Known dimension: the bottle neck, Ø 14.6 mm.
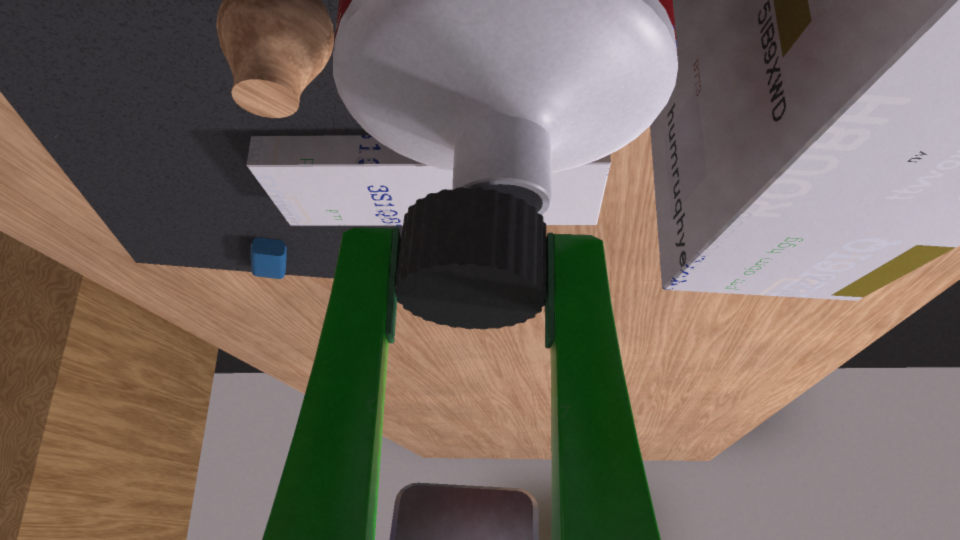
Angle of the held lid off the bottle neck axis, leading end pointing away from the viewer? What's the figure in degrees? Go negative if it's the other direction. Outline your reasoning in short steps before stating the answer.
If it were straight, the held lid would be seen about 65° from end-on
It's seen about 59° from end-on
Its tail end leans 65 - 59 = 6° toward the viewer, so its leading end points away from the viewer
So: 6
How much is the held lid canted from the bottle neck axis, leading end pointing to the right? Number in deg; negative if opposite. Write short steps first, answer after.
Leading end at (474, 228)
10 mm back along its center line: (470, 289)
If it were straight, that would be at (472, 293)
The difference has a component of 2.3 px to the left
At about 7.2 px/mm, that's 2.3 / 7.2 = 0.3 mm
Its tail end leans asin(0.3 / 10) = 2° that way, so its leading end points to the right
So: 2
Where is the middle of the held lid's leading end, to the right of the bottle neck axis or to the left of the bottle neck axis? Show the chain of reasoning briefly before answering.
Leading end at (474, 228), bottle neck at (501, 203)
Gap along the axis ≈ 3.7 mm
Pushed straight on, it lands at (475, 204)
Its miss has a component of 26.0 px to the left
Scale that way ≈ 6.83 px/mm
Offset = 26.0 / 6.83 = 3.8 mm
So: left
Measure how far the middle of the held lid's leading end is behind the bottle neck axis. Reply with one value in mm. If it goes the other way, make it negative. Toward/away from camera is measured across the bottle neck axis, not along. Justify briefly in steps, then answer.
Leading end at (474, 228), bottle neck at (501, 203)
Gap along the axis ≈ 3.7 mm
Pushed straight on, it lands at (475, 204)
Its miss has a component of 1.6 px away from the viewer
Scale that way ≈ 3.1 px/mm
Offset = 1.6 / 3.1 = 0.5 mm
So: 0.5
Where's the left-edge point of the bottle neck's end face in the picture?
(451, 202)
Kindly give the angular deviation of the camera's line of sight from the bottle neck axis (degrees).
63
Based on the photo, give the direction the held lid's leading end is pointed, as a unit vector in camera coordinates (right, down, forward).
[0.06, -0.88, 0.47]
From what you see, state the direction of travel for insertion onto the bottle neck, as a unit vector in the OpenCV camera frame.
[0.03, -0.93, 0.36]
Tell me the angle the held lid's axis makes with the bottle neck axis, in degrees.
7
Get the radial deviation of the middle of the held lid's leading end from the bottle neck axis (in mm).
3.8
